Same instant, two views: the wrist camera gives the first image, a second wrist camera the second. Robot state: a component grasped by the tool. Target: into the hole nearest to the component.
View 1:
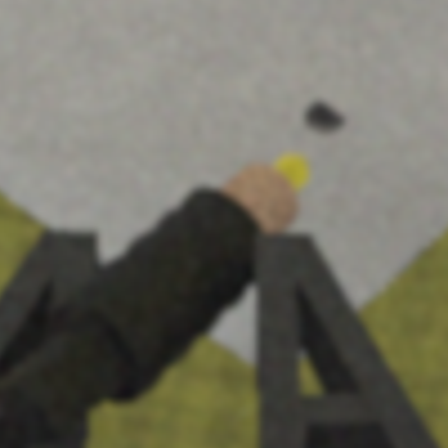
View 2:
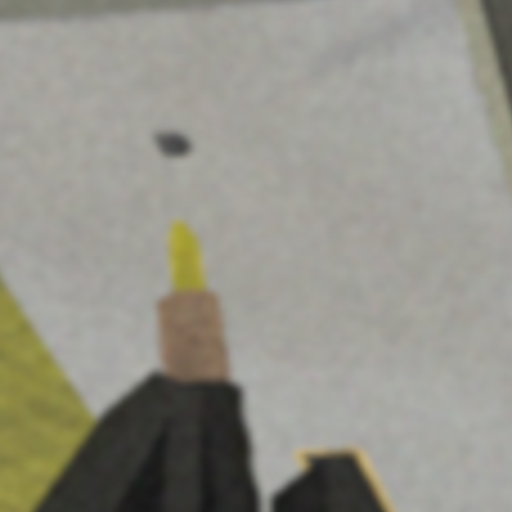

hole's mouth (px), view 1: (325, 117)
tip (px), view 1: (302, 161)
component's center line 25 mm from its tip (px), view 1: (196, 263)
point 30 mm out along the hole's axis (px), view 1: (313, 248)
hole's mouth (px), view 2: (170, 144)
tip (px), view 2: (176, 223)
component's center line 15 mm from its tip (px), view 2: (195, 360)
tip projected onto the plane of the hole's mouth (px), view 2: (190, 149)
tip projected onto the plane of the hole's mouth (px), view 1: (306, 123)

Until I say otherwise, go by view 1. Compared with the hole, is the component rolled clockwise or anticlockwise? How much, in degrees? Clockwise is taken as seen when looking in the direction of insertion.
Hard to tell from this view: probably between 27 degrees clockwise and 8 degrees anticlockwise. I'd look again from closer, or from another side.

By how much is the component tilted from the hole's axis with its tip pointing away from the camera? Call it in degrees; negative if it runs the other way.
0

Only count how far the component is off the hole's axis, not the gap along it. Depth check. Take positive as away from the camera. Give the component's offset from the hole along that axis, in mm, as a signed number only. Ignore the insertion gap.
+0.9

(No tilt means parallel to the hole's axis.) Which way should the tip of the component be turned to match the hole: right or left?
Left

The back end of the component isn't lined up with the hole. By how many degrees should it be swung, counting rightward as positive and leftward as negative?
+19°

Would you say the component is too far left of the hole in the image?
Yes

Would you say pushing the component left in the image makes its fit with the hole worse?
Yes
